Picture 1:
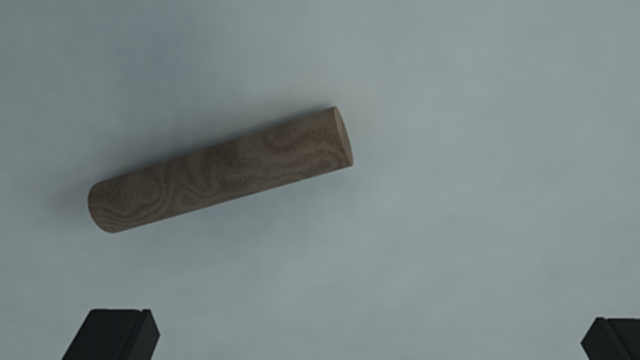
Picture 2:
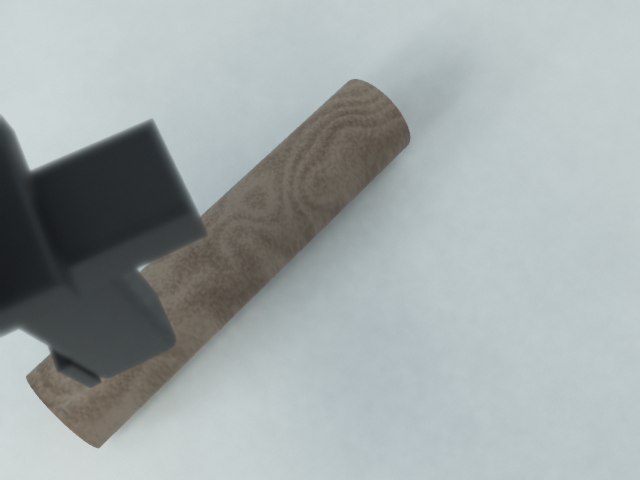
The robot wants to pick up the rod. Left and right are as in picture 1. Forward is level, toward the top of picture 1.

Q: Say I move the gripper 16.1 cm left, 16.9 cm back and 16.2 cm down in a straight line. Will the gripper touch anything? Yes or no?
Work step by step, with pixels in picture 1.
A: Path of the gripper's tip: (368, 325) to (144, 274)
Height above the table: 19.5 cm to 3.3 cm
Nothing is in the way.
Answer: No
